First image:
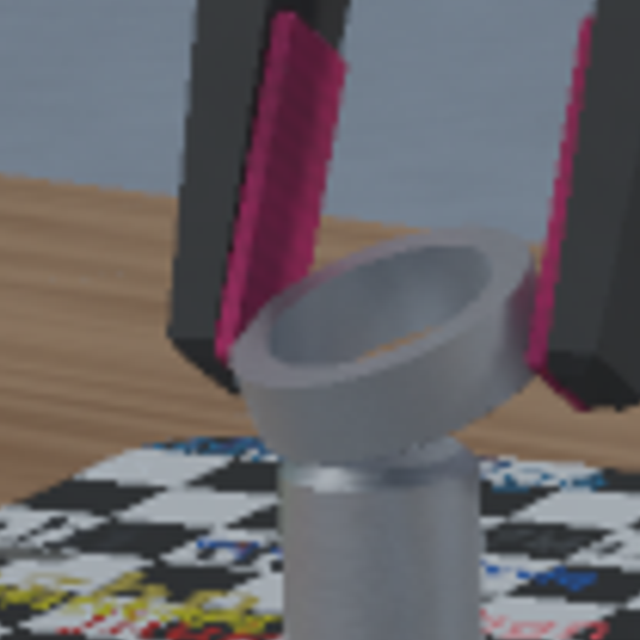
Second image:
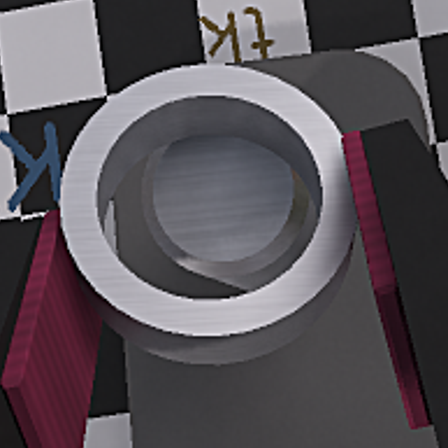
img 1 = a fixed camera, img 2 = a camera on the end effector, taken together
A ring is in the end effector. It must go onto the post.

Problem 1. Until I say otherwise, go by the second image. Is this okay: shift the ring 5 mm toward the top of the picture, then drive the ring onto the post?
Not yet. Swing the ring's tail end 8 degrees to the left and 19 degrees toward the bottom of the picture, pivoting on its leading end. Then make that move, and push it straight on.
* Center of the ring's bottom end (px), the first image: [410, 383]
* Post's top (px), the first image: [378, 449]
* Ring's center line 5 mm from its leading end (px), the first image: [393, 340]
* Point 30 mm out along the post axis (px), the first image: [368, 154]
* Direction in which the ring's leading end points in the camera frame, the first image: [0.30, 0.89, 0.35]
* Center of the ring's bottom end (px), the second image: [211, 230]
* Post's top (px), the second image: [222, 190]
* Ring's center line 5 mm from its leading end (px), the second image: [210, 210]
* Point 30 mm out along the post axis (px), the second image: [172, 152]
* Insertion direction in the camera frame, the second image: [0.16, 0.09, 0.98]
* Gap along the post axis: 6 mm
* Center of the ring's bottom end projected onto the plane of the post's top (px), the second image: [219, 234]
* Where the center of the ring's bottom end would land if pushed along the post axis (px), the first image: [412, 438]
